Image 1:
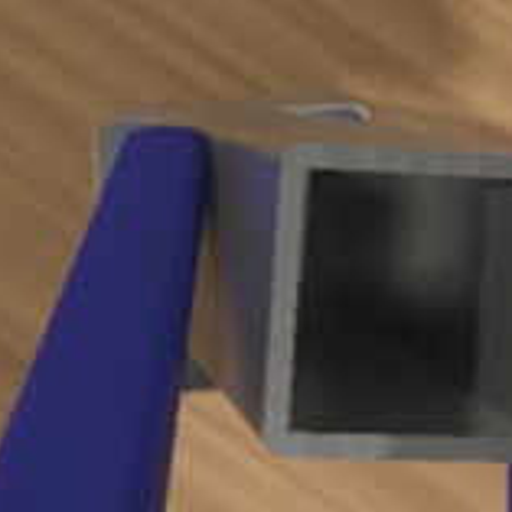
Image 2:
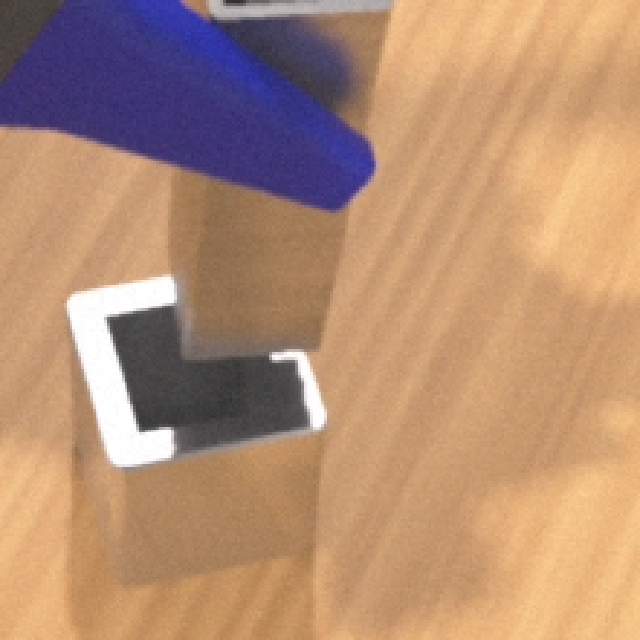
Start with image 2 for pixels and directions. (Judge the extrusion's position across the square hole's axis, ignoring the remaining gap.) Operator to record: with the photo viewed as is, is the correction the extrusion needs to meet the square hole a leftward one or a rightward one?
Leftward

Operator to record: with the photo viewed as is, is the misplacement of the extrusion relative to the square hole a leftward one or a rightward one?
Rightward

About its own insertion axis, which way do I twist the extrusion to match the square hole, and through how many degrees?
Counterclockwise, through 8 degrees.

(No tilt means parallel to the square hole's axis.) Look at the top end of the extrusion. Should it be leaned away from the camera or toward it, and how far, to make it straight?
Away from the camera, 8 degrees

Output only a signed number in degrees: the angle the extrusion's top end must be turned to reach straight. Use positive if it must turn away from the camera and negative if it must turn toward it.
8

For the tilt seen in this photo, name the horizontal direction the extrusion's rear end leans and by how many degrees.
Right, 3°

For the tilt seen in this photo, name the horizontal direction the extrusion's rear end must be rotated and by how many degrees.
Left, 3°

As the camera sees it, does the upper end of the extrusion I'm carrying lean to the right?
Yes

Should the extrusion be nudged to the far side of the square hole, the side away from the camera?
No

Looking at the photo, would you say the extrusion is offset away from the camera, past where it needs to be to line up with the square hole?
Yes
